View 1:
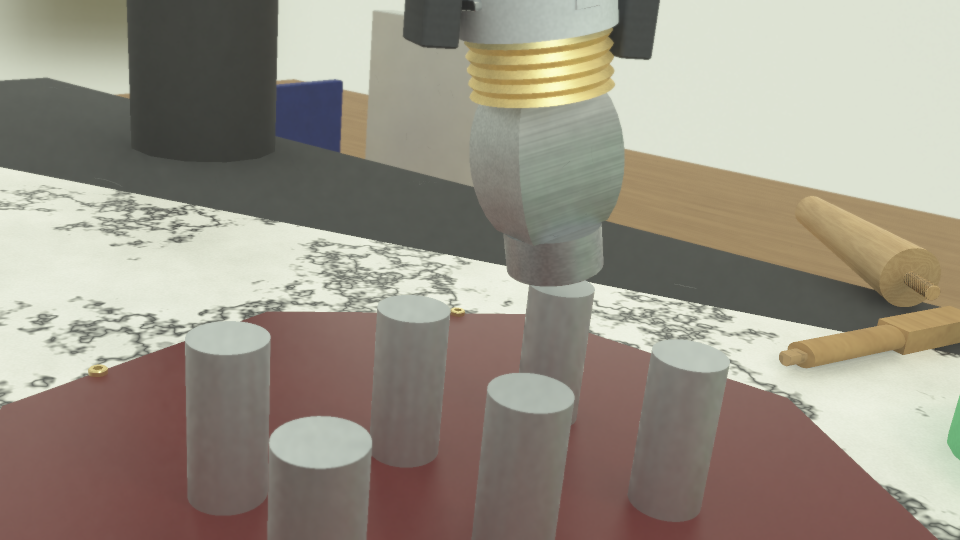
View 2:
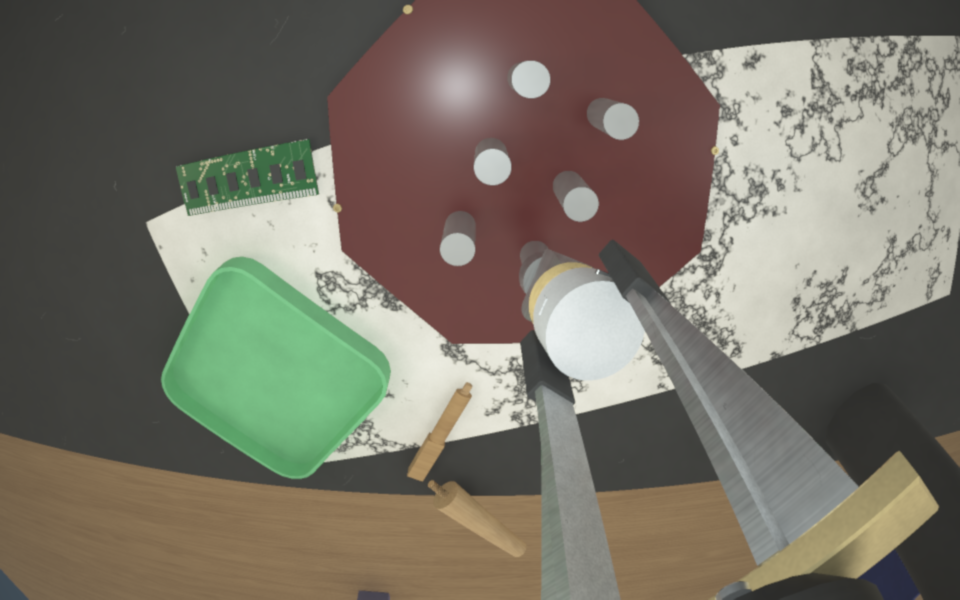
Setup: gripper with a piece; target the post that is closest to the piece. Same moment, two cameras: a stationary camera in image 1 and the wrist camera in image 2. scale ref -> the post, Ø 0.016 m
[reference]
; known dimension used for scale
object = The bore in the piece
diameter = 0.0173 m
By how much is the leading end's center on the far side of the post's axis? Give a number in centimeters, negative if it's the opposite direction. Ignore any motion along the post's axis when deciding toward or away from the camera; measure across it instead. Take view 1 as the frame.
-0.61

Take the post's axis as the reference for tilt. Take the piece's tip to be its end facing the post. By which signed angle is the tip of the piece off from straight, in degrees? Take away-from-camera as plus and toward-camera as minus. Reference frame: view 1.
+5°

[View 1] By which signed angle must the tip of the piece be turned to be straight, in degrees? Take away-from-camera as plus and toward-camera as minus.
-5°

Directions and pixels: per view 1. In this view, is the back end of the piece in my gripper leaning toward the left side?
Yes

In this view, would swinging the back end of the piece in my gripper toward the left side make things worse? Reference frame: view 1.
Yes

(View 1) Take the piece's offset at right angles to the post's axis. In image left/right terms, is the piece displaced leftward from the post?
Yes

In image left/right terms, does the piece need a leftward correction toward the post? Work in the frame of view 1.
No
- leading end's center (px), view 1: (554, 266)
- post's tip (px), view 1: (562, 285)
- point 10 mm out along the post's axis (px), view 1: (567, 246)
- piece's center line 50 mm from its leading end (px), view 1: (539, 52)
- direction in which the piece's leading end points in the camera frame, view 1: [0.10, 0.91, 0.40]
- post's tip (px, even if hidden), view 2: (542, 282)
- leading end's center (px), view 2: (543, 275)
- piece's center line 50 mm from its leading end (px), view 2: (575, 309)
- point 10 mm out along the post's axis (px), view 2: (544, 291)
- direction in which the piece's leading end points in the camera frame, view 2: [-0.12, -0.30, 0.95]
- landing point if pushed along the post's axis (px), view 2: (541, 269)
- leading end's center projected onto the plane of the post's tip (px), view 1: (551, 292)

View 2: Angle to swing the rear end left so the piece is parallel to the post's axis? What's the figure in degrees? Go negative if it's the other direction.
9

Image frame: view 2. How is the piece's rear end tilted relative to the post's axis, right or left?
right
